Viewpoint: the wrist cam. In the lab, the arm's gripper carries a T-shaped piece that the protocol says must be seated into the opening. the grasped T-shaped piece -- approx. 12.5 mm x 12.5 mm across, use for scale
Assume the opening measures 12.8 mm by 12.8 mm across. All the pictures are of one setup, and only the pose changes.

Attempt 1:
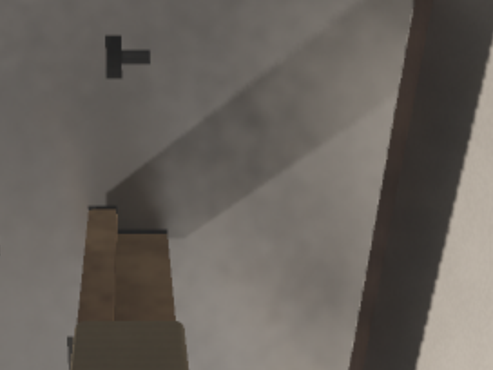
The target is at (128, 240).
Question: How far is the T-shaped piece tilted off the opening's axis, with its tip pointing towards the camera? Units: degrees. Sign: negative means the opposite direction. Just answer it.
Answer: 0

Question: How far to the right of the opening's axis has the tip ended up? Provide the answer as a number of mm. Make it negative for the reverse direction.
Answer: 0.0

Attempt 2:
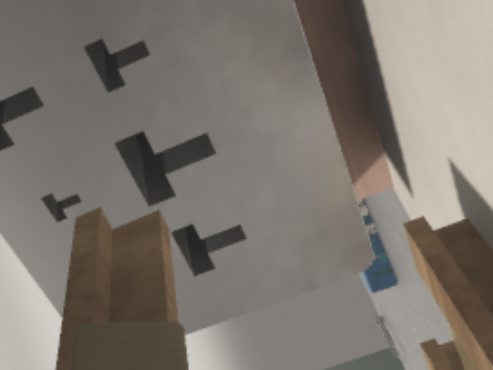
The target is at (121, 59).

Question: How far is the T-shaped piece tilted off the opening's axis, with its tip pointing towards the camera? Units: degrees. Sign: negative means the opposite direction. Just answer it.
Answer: -9

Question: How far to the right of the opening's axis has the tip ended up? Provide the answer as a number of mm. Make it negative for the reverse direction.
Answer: -2.3

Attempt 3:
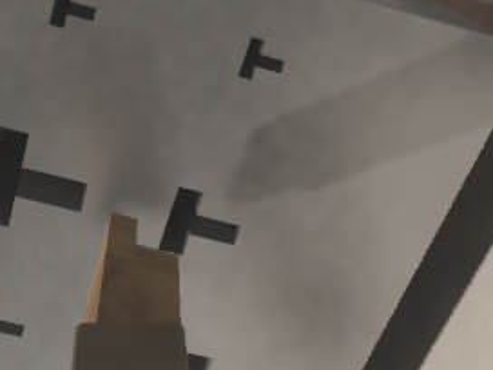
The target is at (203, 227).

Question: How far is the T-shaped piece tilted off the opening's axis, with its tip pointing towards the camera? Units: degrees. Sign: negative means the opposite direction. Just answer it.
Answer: -1

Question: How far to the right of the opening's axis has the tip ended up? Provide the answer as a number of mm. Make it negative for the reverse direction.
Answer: -11.4

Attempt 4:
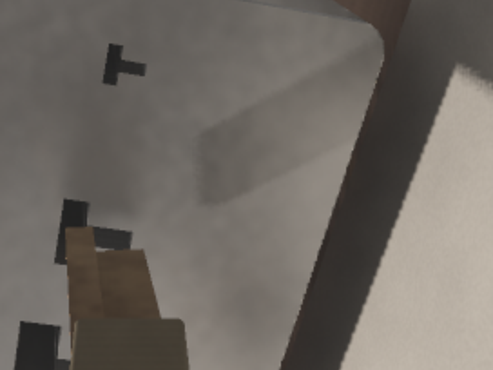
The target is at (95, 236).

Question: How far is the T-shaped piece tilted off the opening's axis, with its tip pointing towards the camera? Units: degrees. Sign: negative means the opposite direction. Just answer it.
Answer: -2

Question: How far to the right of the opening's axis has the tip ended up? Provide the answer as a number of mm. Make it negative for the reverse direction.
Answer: +1.6

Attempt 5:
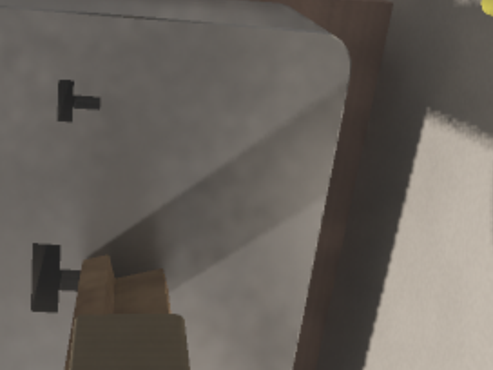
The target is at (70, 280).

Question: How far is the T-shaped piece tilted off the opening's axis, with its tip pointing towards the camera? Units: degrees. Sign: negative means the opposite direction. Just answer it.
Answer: -5

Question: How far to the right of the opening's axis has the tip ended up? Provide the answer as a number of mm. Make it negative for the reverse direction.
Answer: +9.7

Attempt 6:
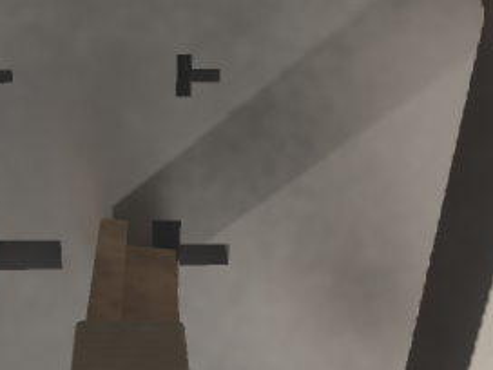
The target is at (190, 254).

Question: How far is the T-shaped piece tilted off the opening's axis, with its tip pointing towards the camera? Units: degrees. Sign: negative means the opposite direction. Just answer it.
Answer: -2

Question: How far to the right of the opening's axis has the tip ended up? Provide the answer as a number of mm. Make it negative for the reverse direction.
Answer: -8.9
